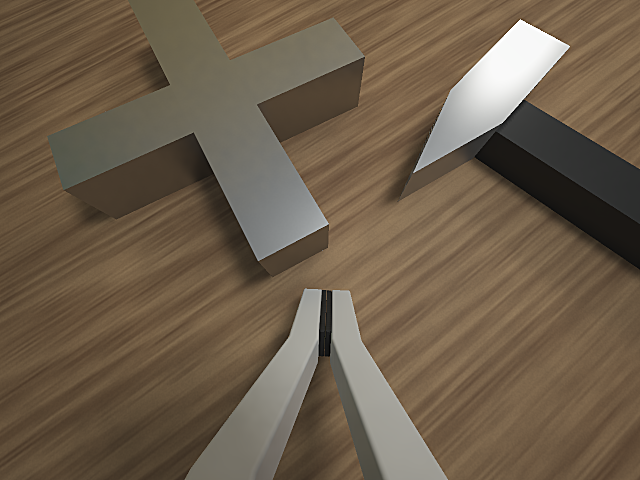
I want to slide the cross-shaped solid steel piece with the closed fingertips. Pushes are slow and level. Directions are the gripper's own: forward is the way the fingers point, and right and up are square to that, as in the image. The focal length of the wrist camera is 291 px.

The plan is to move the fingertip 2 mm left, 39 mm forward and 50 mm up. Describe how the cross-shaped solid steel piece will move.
It slides, and turns counterclockwise by about 20° (seen from above).

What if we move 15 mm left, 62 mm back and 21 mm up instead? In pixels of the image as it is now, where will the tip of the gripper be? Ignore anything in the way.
[245, 374]

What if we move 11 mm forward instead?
[327, 287]

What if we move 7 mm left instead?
[310, 300]

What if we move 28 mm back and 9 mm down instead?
[323, 367]

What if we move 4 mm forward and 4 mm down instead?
[326, 304]

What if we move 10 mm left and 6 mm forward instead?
[303, 292]

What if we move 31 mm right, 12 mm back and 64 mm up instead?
[437, 139]

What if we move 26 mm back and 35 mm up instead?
[327, 243]
